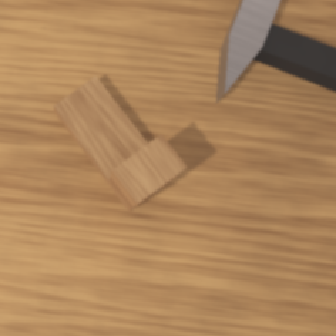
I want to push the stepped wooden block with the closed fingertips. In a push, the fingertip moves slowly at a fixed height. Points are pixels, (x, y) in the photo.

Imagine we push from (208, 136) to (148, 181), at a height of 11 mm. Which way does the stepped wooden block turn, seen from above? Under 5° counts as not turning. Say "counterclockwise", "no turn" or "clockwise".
clockwise
